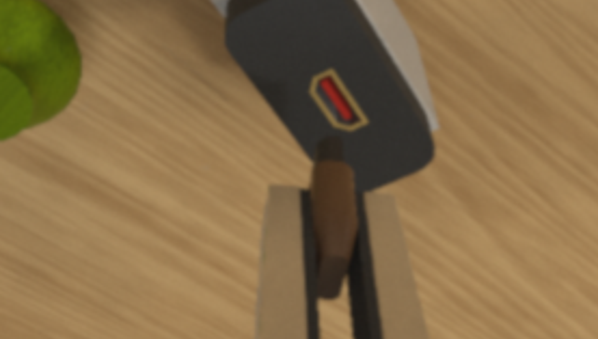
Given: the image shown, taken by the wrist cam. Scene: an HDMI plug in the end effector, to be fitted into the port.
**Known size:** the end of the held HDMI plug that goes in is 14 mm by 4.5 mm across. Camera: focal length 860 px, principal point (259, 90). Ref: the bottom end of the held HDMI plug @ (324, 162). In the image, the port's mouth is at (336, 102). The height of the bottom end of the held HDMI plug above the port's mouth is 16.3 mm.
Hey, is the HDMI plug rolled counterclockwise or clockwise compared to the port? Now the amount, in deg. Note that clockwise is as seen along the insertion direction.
Clockwise, 37.3°
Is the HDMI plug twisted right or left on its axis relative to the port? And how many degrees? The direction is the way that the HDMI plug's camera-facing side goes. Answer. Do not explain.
Right, 37.3°
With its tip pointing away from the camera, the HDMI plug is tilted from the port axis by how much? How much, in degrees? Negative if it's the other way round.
-0.5
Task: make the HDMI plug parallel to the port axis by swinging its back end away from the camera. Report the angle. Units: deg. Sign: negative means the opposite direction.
-0.5
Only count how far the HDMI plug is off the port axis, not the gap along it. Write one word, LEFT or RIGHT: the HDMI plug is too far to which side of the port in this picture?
LEFT
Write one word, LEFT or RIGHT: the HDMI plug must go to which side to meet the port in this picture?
RIGHT
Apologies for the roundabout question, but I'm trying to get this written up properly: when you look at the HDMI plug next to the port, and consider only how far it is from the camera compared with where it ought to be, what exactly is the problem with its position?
It's too far from the camera
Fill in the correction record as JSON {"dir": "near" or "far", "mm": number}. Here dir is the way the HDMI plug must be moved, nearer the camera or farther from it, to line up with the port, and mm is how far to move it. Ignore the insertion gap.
{"dir": "near", "mm": 1.5}
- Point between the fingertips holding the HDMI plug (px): (326, 212)
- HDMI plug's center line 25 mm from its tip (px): (330, 262)
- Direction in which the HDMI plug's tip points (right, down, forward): [0.02, -0.61, 0.79]
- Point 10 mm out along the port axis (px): (340, 133)
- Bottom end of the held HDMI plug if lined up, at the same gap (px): (342, 154)
